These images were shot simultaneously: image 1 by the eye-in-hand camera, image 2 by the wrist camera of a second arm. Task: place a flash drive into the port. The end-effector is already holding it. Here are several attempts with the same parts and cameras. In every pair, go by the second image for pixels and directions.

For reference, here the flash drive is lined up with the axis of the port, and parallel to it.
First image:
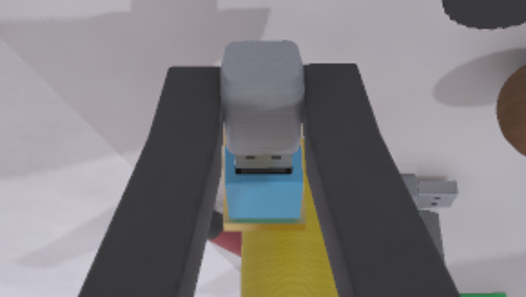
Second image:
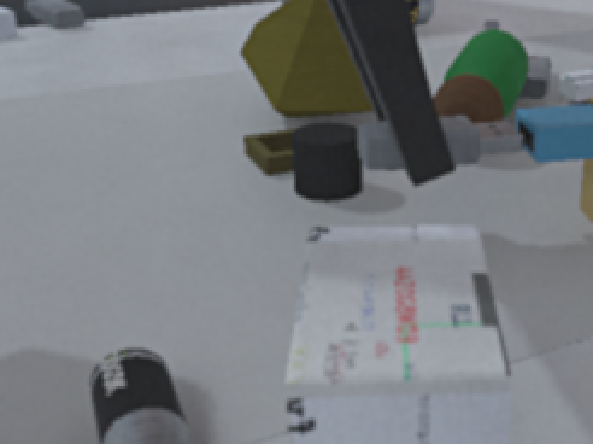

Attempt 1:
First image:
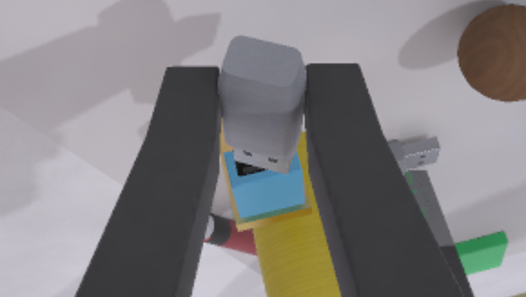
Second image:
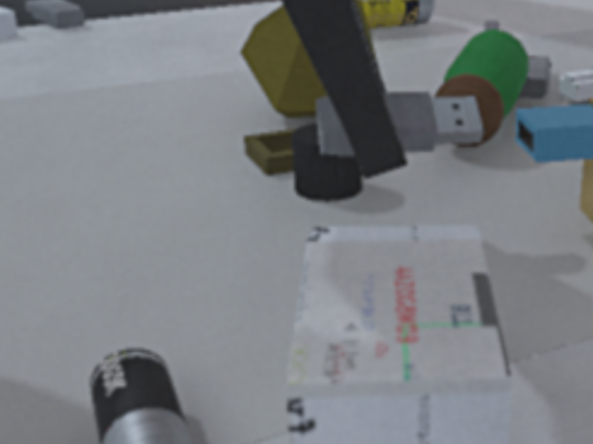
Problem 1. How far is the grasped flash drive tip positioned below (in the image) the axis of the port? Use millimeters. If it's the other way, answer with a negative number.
-5.0

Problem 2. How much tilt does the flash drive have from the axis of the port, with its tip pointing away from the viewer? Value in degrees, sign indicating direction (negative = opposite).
-4

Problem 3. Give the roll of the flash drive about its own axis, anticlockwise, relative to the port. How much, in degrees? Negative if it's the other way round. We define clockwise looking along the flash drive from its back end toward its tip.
-30

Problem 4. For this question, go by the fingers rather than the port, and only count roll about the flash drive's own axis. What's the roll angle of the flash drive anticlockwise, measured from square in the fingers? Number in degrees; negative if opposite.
-17

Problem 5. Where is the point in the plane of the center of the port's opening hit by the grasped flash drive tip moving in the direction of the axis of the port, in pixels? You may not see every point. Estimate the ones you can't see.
(526, 116)

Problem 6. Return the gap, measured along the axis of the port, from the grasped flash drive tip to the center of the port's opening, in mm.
13.2 mm

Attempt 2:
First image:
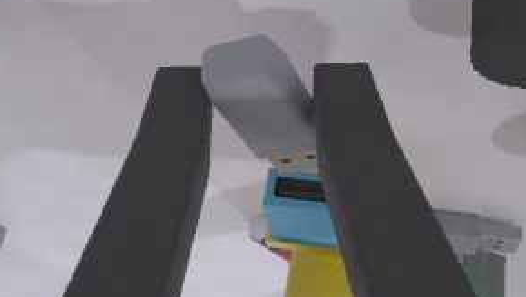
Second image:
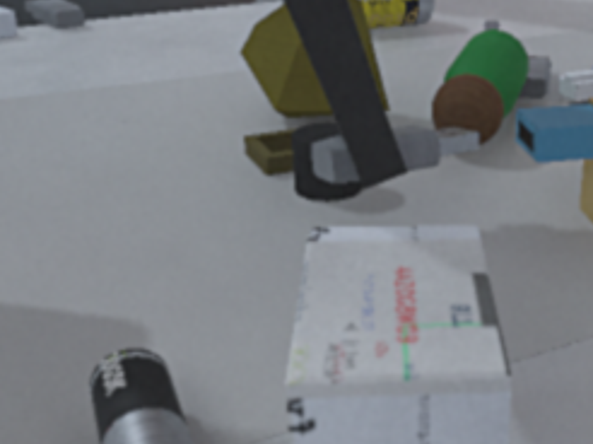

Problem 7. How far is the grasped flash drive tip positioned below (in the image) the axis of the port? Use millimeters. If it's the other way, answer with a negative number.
-0.4

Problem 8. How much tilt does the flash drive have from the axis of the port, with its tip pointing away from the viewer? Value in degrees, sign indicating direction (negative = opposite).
13

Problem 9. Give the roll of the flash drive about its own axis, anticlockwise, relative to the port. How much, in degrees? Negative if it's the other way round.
10

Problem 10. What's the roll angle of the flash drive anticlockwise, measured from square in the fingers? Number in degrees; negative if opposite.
-1

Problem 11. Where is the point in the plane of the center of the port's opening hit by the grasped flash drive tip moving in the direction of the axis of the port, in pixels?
(523, 134)

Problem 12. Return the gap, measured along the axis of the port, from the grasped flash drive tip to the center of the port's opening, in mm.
15.4 mm

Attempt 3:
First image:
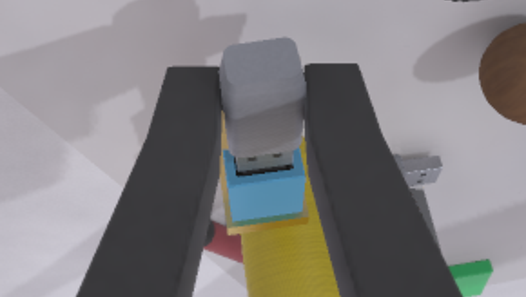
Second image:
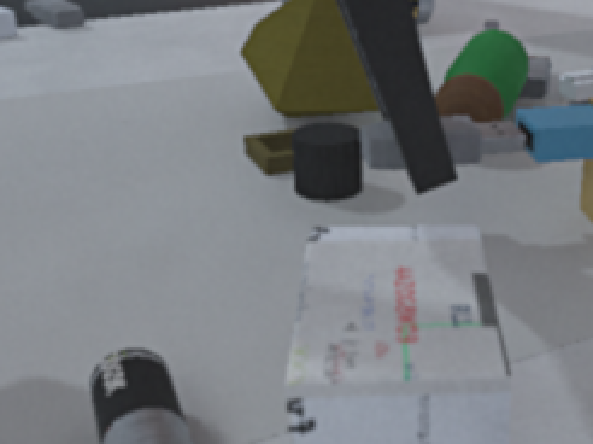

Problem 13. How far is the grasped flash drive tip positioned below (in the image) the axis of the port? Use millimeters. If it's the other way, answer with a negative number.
0.0

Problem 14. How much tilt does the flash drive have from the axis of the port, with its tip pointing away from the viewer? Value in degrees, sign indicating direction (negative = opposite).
0

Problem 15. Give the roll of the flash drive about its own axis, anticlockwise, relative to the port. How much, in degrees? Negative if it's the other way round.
0

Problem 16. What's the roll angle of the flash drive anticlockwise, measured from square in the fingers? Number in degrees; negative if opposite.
8

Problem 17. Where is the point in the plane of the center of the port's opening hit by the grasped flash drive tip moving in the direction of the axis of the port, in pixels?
(525, 135)

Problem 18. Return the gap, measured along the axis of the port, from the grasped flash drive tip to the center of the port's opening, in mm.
2.1 mm

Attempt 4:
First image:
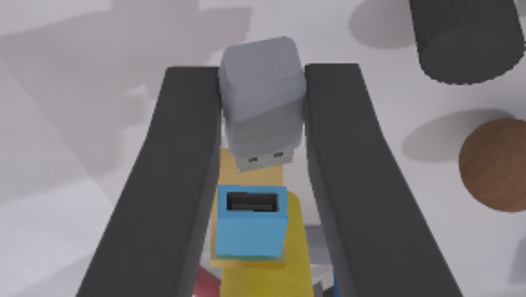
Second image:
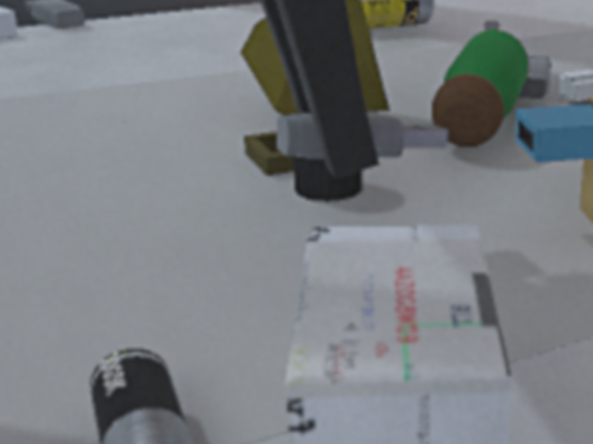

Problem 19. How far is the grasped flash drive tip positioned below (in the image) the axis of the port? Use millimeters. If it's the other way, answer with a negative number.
-1.5

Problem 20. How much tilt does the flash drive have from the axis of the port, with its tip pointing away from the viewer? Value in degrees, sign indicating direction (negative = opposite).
6

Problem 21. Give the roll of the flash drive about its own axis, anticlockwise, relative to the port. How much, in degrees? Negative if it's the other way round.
11

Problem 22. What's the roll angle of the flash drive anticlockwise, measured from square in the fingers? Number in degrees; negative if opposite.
11

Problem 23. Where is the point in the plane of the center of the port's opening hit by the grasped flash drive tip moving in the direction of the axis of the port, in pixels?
(524, 129)

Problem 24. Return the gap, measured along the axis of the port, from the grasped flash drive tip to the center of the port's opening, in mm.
23.0 mm

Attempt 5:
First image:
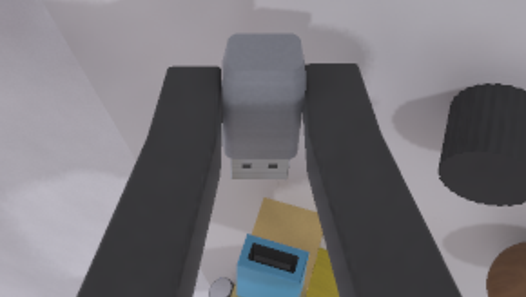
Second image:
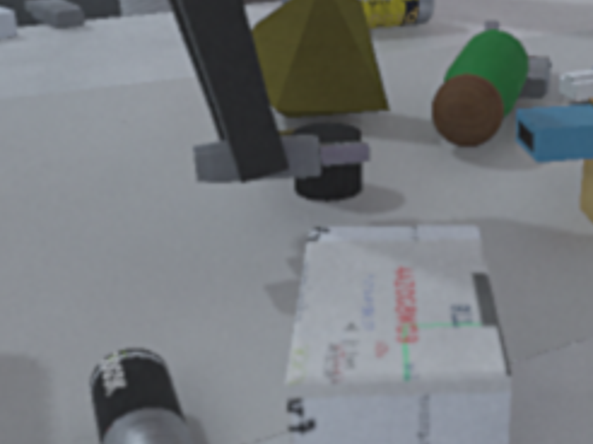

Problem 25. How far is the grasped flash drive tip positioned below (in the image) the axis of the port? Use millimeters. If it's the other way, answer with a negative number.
0.9

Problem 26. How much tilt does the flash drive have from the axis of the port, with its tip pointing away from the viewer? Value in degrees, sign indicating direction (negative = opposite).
0

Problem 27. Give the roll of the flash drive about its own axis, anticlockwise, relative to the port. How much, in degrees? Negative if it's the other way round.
17

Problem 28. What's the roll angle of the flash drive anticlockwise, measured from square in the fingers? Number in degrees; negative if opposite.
0

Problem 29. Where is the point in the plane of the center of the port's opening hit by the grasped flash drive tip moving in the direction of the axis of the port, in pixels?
(531, 138)

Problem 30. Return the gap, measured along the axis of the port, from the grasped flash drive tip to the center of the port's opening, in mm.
43.4 mm
